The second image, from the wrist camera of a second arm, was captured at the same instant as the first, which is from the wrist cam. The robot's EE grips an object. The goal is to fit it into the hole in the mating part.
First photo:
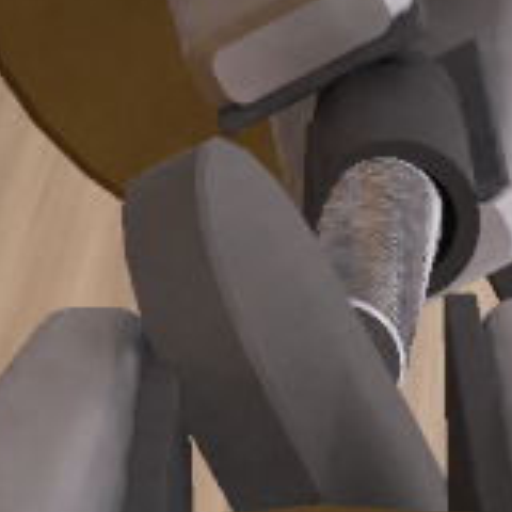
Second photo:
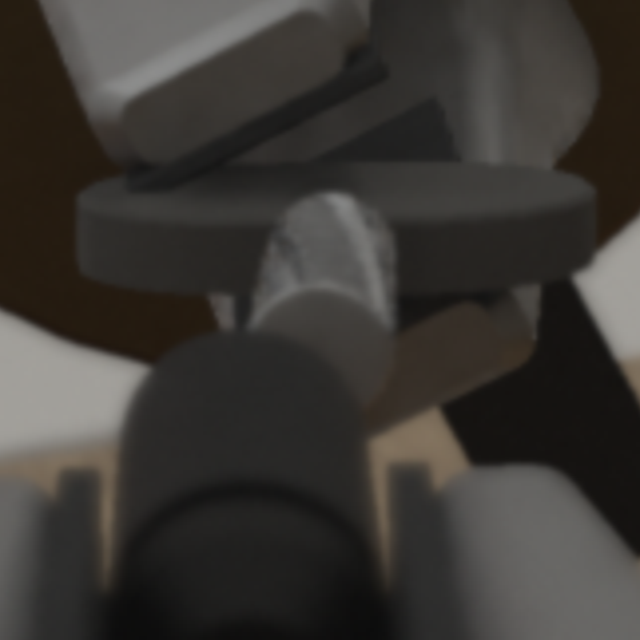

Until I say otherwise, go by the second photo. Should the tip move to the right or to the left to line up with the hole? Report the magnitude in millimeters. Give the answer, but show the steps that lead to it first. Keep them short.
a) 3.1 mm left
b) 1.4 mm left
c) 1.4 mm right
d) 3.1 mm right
Tip at (318, 355), hole at (243, 447)
Gap along the axis ≈ 8.5 mm
Pushed straight in, it lands at (325, 422)
Its miss has a component of 84.1 px to the right
Scale that way ≈ 27.04 px/mm
Offset = 84.1 / 27.04 = 3.1 mm
Answer: a
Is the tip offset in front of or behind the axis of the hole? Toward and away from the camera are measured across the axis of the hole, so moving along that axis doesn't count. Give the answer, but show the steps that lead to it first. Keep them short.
The second photo: tip at (318, 355), hole at (243, 447)
The first photo: tip at (385, 211), hole at (394, 222)
Let g be the gap along the axis, d the offset away from the second photo's camera, and s the offset to the right in the second photo
s ≈ 3.1 mm
In the second photo it looks 3.6 mm out along the axis: 0.32 g - 0.95 d + 0.04 s = 3.6
In the first photo it looks -0.6 mm out along the axis: 0.29 g + 0.36 d - 0.89 s = -0.6
Solving: g = 8.5 mm, d = -0.8 mm
Answer: In front
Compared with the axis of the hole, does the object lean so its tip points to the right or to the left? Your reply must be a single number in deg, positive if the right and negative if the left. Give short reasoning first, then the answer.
Tip at (318, 355)
30 mm back along its center line: (334, 228)
If it were straight, that would be at (300, 172)
The difference has a component of 30.9 px to the right
At about 20.92 px/mm, that's 30.9 / 20.92 = 1.5 mm
Its back end leans asin(1.5 / 30) = 3° that way, so its tip points to the left
Answer: -3
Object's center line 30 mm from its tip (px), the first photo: (318, 423)
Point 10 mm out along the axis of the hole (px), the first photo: (398, 280)
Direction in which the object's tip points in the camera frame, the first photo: [0.17, -0.17, 0.97]
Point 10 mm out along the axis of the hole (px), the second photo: (240, 368)
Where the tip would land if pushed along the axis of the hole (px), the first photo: (383, 165)
